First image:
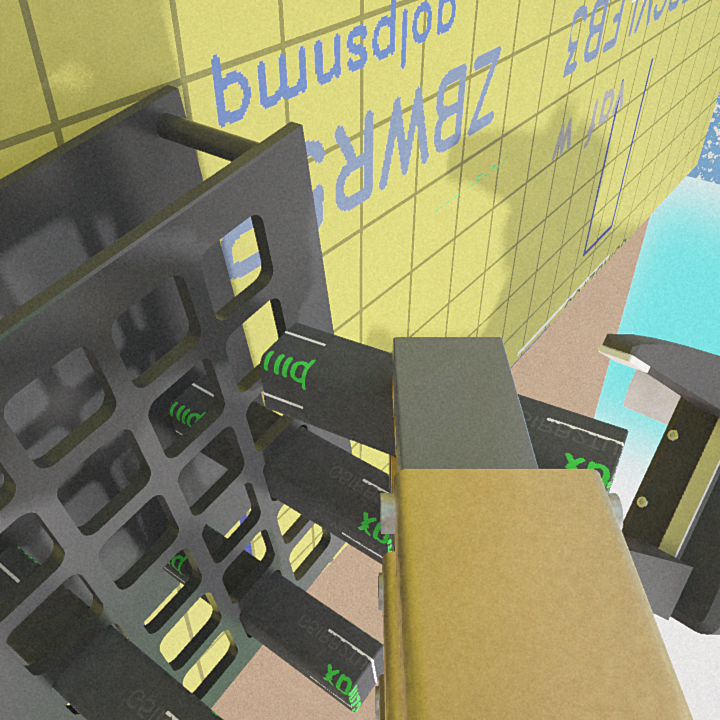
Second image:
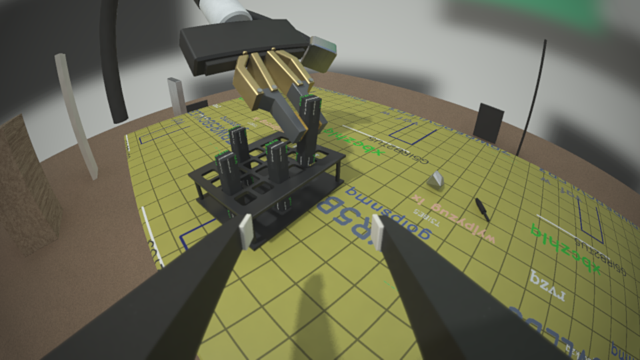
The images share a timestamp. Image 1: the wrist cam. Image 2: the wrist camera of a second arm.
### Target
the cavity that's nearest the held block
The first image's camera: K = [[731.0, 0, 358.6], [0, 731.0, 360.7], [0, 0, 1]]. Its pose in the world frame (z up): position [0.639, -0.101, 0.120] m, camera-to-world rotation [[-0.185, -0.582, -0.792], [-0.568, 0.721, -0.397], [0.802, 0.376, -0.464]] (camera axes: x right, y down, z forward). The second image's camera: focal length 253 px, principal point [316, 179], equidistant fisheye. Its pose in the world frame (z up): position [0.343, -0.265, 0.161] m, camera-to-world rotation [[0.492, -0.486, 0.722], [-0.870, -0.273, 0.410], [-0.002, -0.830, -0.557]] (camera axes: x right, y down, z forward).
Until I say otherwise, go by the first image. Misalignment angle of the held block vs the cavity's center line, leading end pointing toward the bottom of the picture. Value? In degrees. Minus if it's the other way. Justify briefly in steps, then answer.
Leading end at [281, 364]
50 mm back along its center line: [518, 448]
If it were straight, that would be at [501, 475]
The difference has a component of 32.4 px toward the top of the picture
At about 5.75 px/mm, that's 32.4 / 5.75 = 5.6 mm
Its back end leans asin(5.6 / 50) = 6° that way, so its leading end points toward the bottom of the picture
Answer: 6

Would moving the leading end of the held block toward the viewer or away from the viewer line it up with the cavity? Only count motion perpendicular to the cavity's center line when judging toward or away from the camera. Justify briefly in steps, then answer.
The first image: leading end at [281, 364], cavity at [259, 345]
The second image: leading end at [305, 161], cavity at [307, 161]
Let g be the gap along the axis, d the offset away from the first image's camera, and s the offset downward in the first image
s ≈ 1.5 mm
In the first image it looks 5.7 mm out along the axis: 0.82 g + 0.58 d = 5.7
In the second image it looks -0.2 mm out along the axis: 0.87 g - 0.49 d + 0.07 s = -0.2
Solving: g = 2.9 mm, d = 5.7 mm
Answer: Toward

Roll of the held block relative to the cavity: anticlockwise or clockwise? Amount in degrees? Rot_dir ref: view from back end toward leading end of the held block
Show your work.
Across its leading end, its midline runs from [261, 385] to [299, 346]
Matched to the cavity, that would run from [262, 388] to [299, 342]
So it's rolled about 8° clockwise
Answer: 8 degrees clockwise
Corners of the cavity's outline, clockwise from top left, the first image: [223, 340], [278, 292], [290, 349], [240, 397]
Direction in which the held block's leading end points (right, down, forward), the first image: [-0.88, -0.29, 0.37]
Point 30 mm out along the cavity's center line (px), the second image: [306, 133]
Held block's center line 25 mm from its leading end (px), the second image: [307, 139]
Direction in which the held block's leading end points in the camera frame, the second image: [-0.10, 0.76, 0.64]
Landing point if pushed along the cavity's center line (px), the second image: [305, 164]
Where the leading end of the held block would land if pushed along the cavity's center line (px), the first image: [270, 359]

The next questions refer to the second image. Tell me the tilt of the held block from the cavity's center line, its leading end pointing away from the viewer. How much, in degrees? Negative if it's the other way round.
6

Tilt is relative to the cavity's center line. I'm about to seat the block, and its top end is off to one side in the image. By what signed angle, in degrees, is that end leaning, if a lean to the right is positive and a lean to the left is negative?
6°

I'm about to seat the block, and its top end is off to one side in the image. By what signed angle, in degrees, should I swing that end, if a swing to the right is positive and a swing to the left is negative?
-6°
